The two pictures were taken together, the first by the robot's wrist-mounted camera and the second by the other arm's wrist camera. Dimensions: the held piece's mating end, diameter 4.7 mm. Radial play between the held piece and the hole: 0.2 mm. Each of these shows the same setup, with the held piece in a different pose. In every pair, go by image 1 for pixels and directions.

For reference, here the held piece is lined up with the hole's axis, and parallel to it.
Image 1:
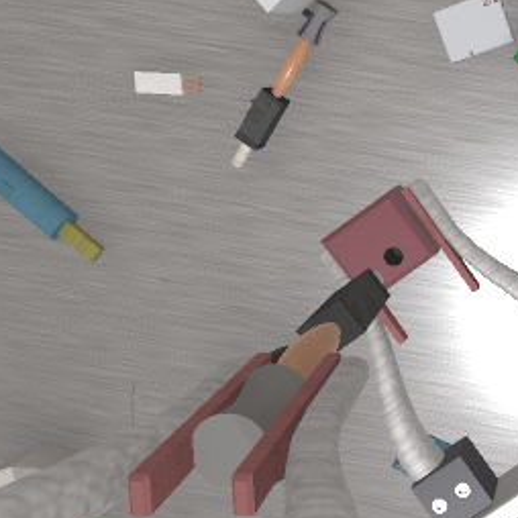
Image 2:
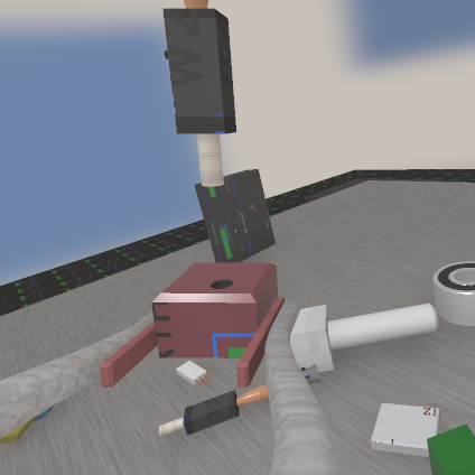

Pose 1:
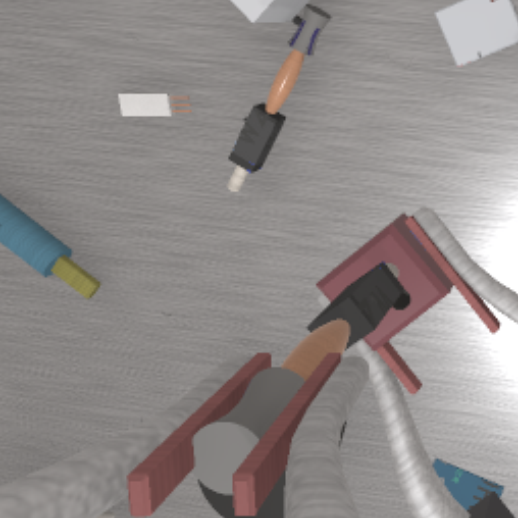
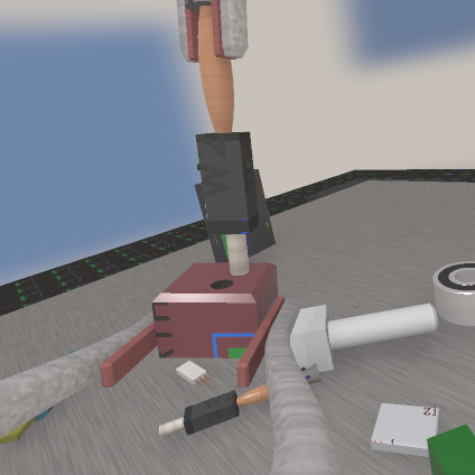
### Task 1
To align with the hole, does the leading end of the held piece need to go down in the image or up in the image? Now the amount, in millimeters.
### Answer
7 mm down
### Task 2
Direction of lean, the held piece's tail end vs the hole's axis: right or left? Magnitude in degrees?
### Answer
2 degrees left
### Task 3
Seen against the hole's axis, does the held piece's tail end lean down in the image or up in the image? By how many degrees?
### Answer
1 degree down
